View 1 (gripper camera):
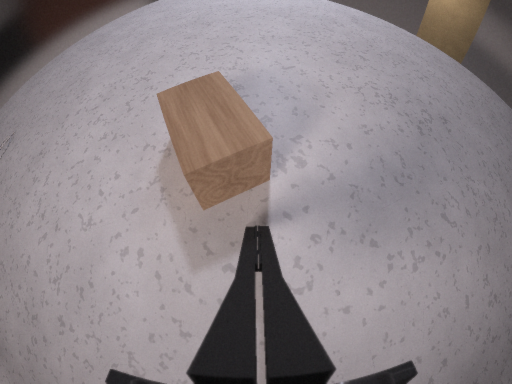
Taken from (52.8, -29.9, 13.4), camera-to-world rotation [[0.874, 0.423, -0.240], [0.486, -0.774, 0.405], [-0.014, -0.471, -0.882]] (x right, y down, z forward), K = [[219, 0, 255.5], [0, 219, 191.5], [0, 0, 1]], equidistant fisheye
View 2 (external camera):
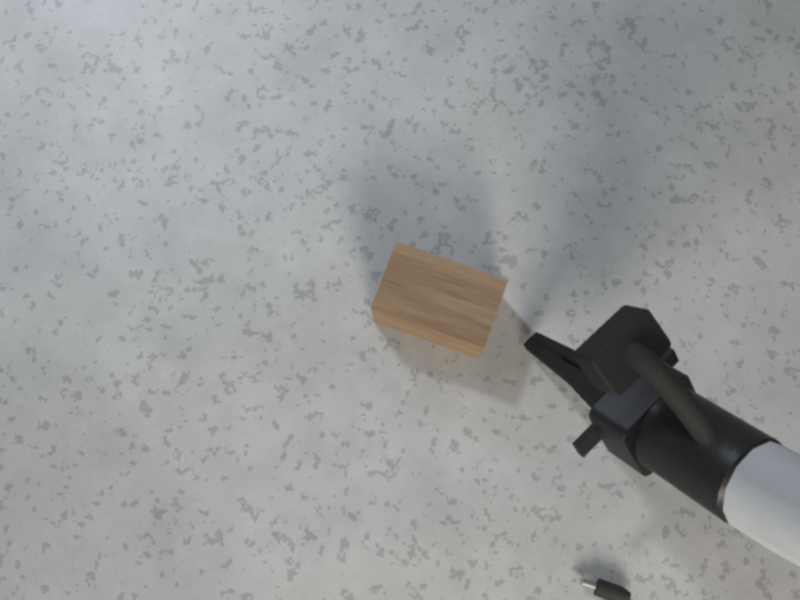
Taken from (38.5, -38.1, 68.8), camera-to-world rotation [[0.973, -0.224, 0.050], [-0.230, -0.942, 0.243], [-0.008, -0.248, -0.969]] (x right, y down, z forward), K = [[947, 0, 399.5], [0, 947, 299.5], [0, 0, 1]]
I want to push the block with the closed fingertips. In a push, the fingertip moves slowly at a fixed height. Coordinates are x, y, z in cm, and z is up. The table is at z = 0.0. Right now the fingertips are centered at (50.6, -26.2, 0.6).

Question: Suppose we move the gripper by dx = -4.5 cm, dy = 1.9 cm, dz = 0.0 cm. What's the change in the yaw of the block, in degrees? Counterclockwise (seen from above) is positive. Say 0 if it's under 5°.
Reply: -11

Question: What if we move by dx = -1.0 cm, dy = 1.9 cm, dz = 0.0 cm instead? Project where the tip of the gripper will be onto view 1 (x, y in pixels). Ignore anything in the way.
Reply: (257, 198)

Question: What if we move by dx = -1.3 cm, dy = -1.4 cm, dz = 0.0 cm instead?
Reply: (227, 238)
